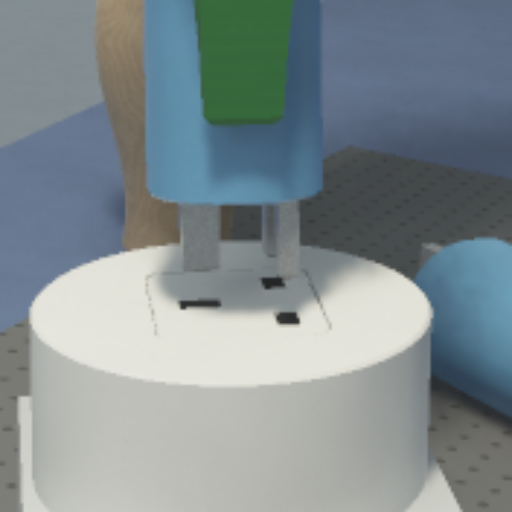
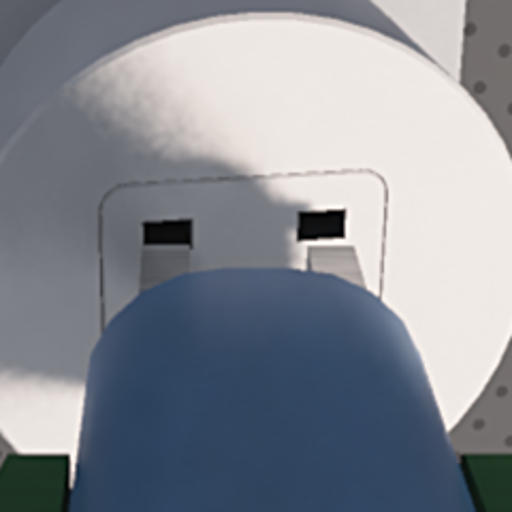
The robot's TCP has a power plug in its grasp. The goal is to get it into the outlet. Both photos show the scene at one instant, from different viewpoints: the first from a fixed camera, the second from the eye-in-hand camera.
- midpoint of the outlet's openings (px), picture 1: (235, 302)
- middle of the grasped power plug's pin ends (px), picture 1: (235, 267)
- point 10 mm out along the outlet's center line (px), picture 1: (235, 257)
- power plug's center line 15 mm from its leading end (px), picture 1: (234, 197)
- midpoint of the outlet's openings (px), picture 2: (244, 289)
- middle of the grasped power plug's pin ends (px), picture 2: (246, 318)
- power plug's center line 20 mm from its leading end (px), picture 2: (255, 412)
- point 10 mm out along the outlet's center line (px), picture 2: (258, 328)
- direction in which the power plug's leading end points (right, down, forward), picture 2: [0.00, -0.30, 0.95]
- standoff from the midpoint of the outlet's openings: 7.5 mm
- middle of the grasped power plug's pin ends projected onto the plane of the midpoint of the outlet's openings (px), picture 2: (236, 289)
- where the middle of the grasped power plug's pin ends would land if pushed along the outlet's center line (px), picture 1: (235, 300)

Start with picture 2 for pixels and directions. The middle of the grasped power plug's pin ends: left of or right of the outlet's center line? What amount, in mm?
1.0 mm left

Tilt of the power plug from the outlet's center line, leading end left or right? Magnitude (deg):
7° right

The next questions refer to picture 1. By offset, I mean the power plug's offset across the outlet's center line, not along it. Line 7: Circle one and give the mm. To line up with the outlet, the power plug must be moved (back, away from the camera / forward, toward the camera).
Forward, toward the camera, 1.1 mm

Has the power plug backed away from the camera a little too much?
Yes

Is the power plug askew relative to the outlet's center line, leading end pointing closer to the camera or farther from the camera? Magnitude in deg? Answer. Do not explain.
8° closer

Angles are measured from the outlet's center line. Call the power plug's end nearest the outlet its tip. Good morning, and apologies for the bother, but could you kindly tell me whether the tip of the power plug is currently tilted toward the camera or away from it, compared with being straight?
Toward
